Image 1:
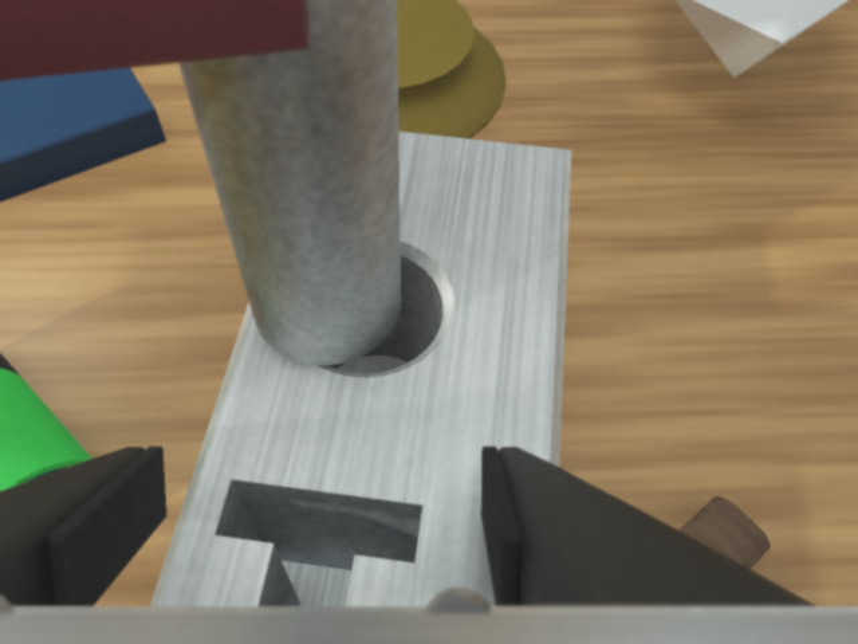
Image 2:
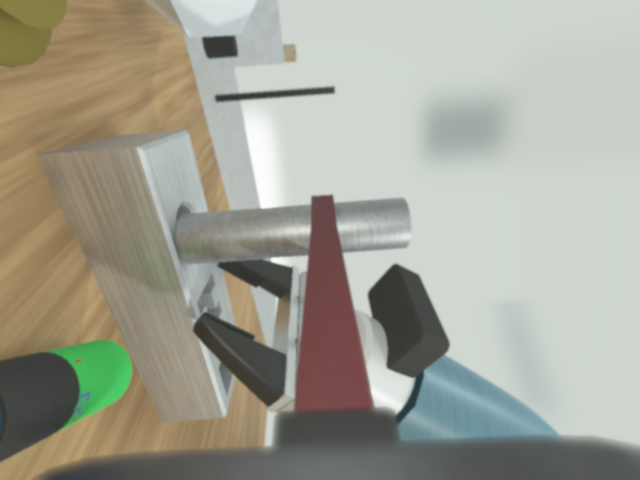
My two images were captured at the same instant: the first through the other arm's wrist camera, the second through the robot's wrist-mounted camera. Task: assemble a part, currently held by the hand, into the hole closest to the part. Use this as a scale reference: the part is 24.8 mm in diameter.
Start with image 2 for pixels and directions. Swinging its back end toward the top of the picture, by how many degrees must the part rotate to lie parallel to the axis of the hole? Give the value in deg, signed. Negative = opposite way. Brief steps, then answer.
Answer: Tip at [187, 239]
50 mm back along its center line: [290, 231]
If it were straight, that would be at [290, 231]
The difference has a component of 0.0 px toward the bottom of the picture
At about 2.05 px/mm, that's 0.0 / 2.05 = 0.0 mm
Its back end leans asin(0.0 / 50) = 0° that way
=> 0
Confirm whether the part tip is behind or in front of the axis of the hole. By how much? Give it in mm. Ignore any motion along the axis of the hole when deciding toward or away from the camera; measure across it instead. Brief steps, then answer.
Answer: Image 2: tip at [187, 239], hole at [189, 230]
Image 1: tip at [327, 301], hole at [367, 302]
Let g be the gap along the axis, d the offset away from image 2's camera, and s the offset downward in image 2
s ≈ 4.2 mm
In image 2 it looks -1.0 mm out along the axis: 0.92 g + 0.38 d - 0.01 s = -1.0
In image 1 it looks -6.7 mm across the axis (right is positive): 0.8 d - 0.6 s = -6.7
Solving: g = 1.1 mm, d = -5.2 mm
=> 5.2 mm in front
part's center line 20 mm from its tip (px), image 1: [315, 222]
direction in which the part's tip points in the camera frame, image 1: [-0.02, 0.56, 0.83]
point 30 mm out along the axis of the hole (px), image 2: [248, 226]
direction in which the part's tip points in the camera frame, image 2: [-1.00, 0.07, 0.00]
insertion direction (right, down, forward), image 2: [-1.00, 0.07, 0.00]
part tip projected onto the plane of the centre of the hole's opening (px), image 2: [185, 239]
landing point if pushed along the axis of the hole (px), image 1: [328, 305]
